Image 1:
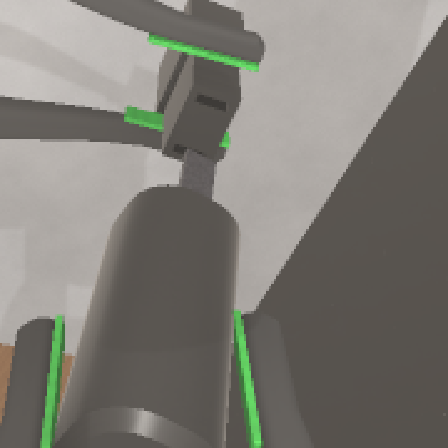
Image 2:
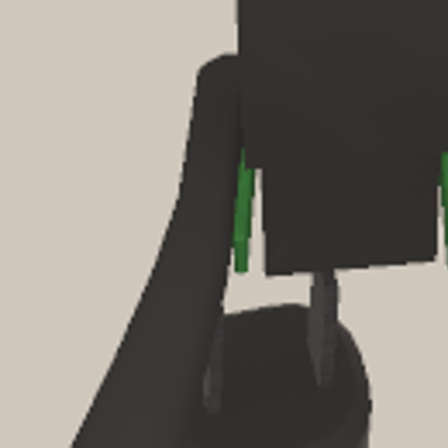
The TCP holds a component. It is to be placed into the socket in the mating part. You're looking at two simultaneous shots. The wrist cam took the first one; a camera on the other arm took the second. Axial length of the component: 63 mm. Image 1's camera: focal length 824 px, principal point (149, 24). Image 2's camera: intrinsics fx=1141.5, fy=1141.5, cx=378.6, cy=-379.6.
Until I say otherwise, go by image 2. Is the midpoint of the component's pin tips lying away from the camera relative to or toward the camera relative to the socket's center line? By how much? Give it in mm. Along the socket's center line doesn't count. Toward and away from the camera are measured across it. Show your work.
Image 2: tip at (270, 274), socket at (347, 226)
Image 1: tip at (183, 178), socket at (200, 127)
Let g be the gap along the axis, d the offset away from image 2's camera, and s the offset to the right in image 2
s ≈ -8.5 mm
In image 2 it looks 4.5 mm out along the axis: 0.62 g - 0.78 d - 0.04 s = 4.5
In image 1 it looks 9.9 mm out along the axis: 0.55 g + 0.29 d - 0.79 s = 9.9
Solving: g = 6.1 mm, d = -0.5 mm
So: toward, 0.5 mm
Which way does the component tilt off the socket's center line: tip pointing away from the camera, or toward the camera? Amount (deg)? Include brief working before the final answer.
Tip at (270, 274)
20 mm back along its center line: (263, 405)
If it were straight, that would be at (275, 390)
The difference has a component of 14.2 px toward the camera
At about 8.77 px/mm, that's 14.2 / 8.77 = 1.6 mm
Its rear end leans asin(1.6 / 20) = 5° that way, so its tip points away from the camera
So: away, 5 degrees
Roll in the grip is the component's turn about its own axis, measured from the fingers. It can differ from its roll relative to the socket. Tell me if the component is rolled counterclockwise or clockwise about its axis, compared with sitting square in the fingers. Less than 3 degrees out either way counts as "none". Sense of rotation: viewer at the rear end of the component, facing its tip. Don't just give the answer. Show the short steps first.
Across its tip, its midline runs from (206, 286) to (333, 262)
Square in the fingers, that would run from (210, 257) to (332, 291)
So it's rolled about 30° clockwise
So: clockwise
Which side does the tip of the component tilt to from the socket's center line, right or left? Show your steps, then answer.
Tip at (270, 274)
20 mm back along its center line: (263, 405)
If it were straight, that would be at (275, 390)
The difference has a component of 11.1 px left
At about 8.62 px/mm, that's 11.1 / 8.62 = 1.3 mm
Its rear end leans asin(1.3 / 20) = 4° that way, so its tip points right
So: right
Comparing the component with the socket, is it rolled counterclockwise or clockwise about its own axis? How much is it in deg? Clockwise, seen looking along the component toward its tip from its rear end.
clockwise, 9 degrees
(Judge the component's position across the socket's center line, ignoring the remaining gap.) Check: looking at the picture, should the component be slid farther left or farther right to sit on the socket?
Farther right
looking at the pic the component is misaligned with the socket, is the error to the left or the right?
to the left
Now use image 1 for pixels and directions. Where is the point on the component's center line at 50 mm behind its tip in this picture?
(145, 396)
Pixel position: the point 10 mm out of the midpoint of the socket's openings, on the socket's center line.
(201, 157)
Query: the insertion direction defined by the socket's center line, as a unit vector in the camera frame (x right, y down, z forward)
[0.05, -0.44, 0.90]
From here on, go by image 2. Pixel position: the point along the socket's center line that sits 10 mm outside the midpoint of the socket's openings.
(347, 288)
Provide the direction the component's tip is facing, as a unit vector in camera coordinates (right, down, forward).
[0.07, -0.94, -0.32]
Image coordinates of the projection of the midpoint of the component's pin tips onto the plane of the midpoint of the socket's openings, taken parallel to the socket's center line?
(269, 235)
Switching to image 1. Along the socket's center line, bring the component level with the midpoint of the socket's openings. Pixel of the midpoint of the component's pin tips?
(184, 160)
